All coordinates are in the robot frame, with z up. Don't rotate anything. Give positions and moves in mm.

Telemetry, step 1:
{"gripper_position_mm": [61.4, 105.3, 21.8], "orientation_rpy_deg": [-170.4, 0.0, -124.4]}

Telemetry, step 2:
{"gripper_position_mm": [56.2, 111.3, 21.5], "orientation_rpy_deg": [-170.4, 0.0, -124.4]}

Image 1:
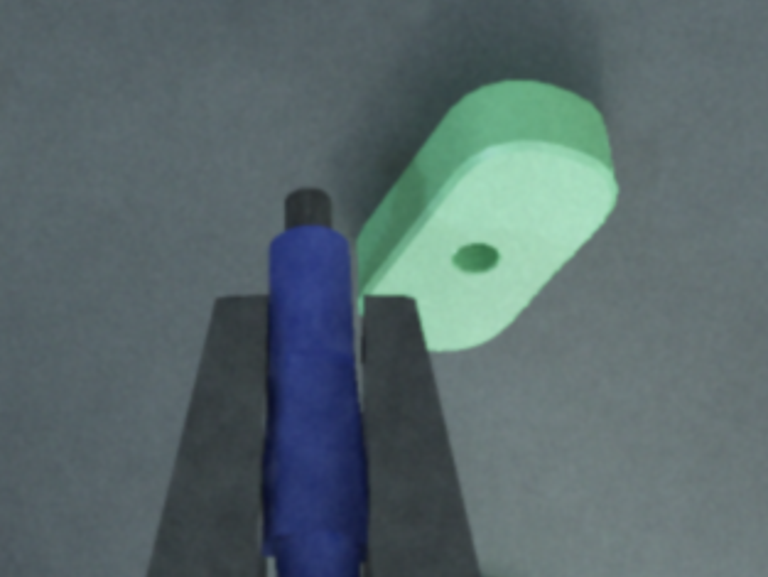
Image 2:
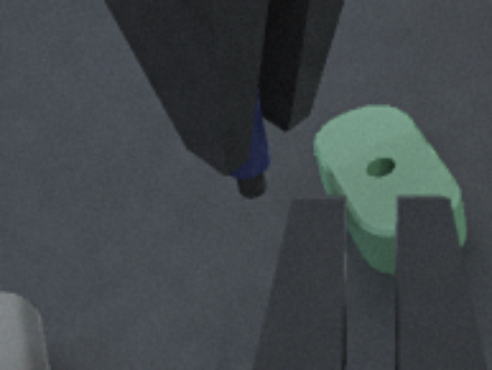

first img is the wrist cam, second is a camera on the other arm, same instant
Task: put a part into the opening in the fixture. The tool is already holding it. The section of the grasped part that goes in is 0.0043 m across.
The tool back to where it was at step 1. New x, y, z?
[61.4, 105.3, 21.8]

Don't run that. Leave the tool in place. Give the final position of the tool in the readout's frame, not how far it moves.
[56.2, 111.3, 21.5]

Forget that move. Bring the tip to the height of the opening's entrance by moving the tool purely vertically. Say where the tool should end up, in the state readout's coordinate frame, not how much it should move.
[56.2, 111.3, 19.3]

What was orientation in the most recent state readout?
[-170.4, 0.0, -124.4]
